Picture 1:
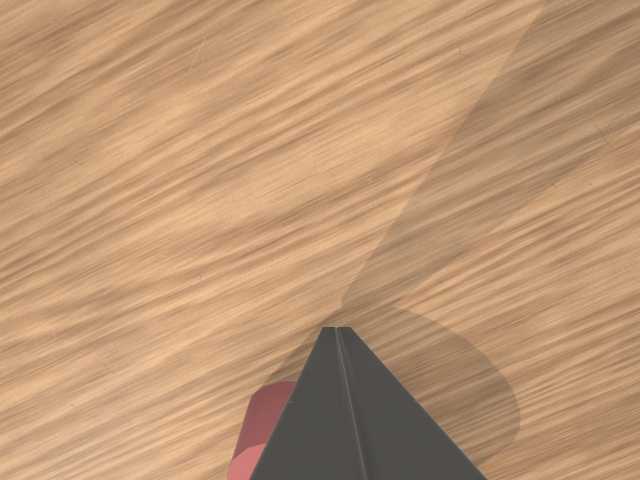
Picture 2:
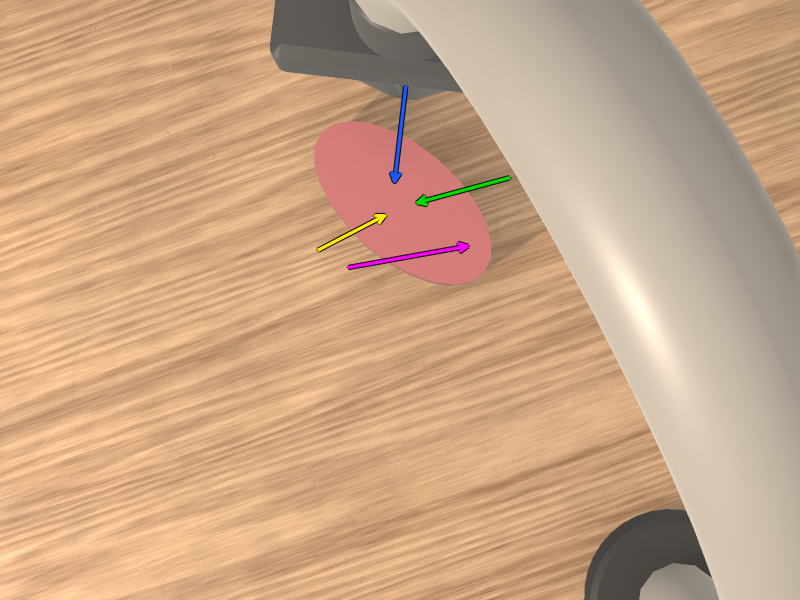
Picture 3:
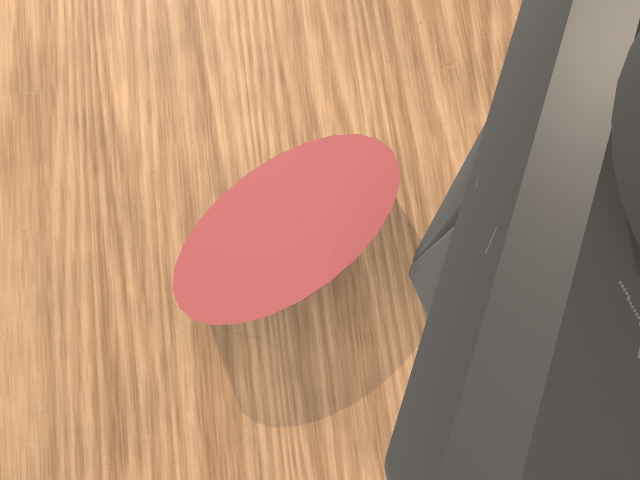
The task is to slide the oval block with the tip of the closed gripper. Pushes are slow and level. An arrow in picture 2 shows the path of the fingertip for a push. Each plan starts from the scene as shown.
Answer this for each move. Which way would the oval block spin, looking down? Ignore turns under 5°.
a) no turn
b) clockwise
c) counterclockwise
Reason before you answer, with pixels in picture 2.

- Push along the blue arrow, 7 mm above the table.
Center of mass: (402, 205)
Path: (405, 86) to (394, 181)
Looking along the push, its line passes 6 mm right of the center of mass.
Pushing on the right turns it counterclockwise.
Answer: c

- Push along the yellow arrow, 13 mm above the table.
Center of mass: (402, 205)
Path: (318, 249) to (384, 215)
The line of the push goes through the center of mass.
That leaves almost no lever to turn it.
Answer: a
